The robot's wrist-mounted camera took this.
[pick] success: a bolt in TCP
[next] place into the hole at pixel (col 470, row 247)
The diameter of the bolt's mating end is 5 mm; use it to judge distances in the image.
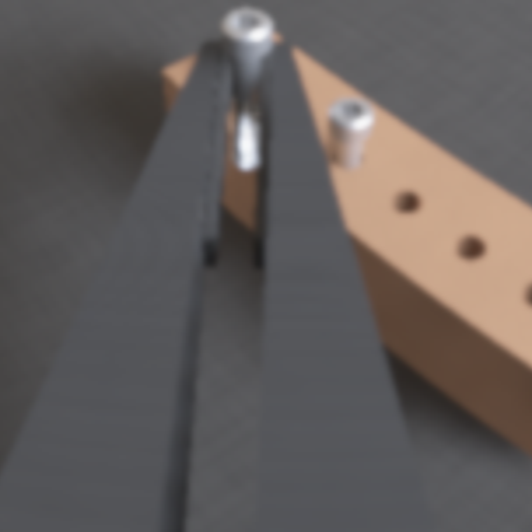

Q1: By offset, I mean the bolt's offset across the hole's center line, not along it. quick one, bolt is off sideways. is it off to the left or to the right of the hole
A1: to the left
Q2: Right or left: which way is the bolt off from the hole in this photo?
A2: It's off to the left.
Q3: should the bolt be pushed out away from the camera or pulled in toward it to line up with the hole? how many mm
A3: pulled in toward the camera, 14.8 mm
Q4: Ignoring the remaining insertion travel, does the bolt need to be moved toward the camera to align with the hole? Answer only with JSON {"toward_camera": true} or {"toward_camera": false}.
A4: {"toward_camera": true}
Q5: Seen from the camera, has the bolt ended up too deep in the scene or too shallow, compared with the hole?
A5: Too deep
